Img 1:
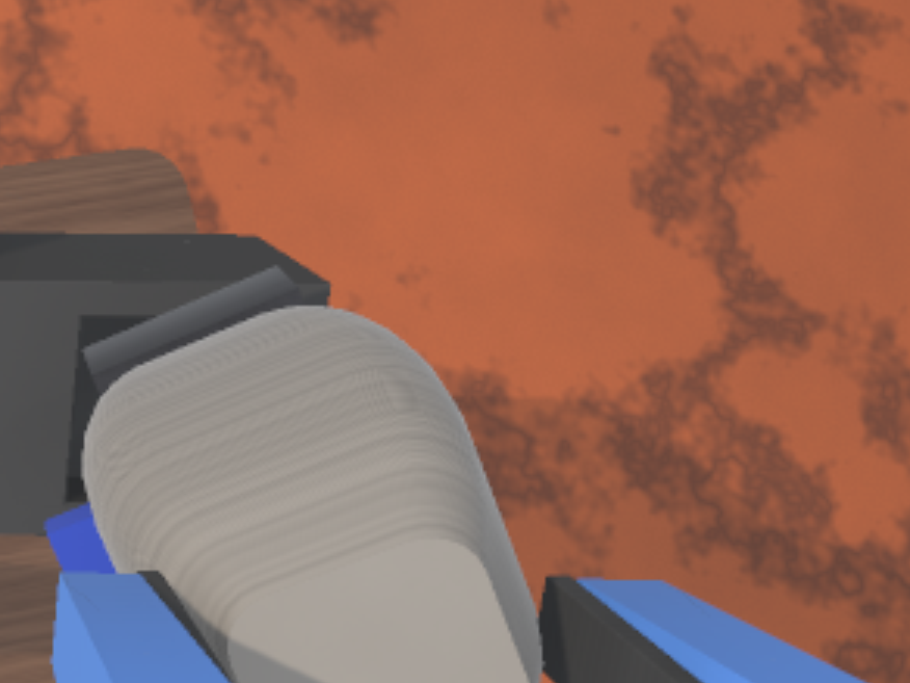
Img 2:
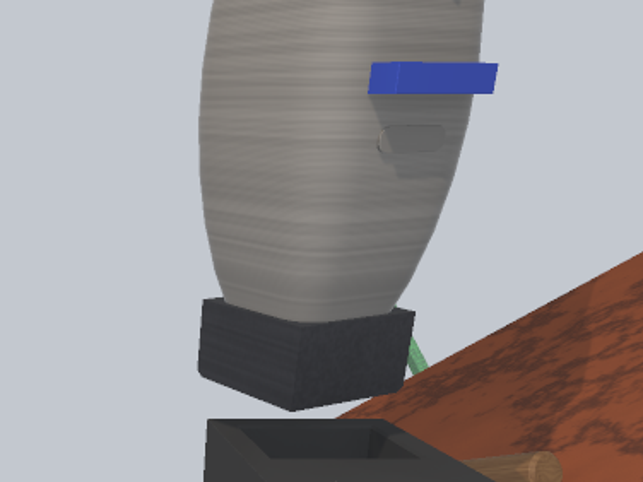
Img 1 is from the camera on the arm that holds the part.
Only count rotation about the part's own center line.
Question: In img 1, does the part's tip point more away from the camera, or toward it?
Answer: away
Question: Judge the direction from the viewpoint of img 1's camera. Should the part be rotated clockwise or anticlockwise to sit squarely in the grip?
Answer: clockwise
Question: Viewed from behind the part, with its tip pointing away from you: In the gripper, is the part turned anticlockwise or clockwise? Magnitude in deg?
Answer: anticlockwise, 27°
